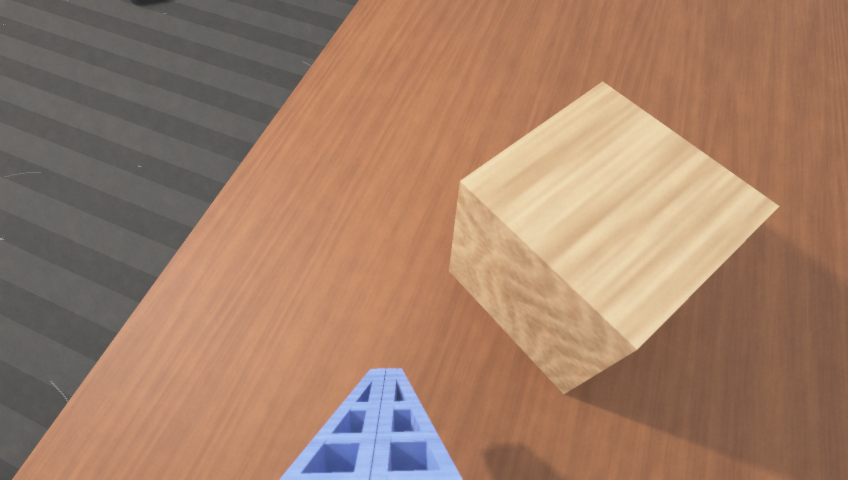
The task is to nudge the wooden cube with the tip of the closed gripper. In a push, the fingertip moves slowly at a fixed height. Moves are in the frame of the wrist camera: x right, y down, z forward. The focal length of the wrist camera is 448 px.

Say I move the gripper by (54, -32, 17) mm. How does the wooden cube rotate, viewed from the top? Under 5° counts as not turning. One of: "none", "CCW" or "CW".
none
